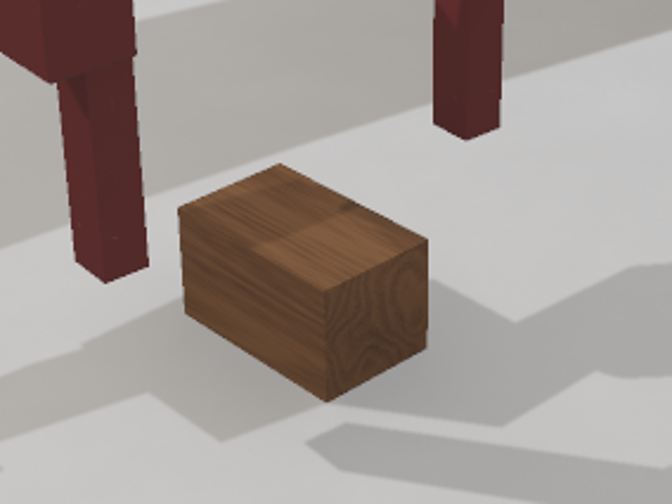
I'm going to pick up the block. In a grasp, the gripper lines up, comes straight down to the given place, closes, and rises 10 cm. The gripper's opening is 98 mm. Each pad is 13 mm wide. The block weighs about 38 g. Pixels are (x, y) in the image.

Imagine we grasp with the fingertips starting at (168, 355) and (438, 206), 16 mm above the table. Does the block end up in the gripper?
Yes
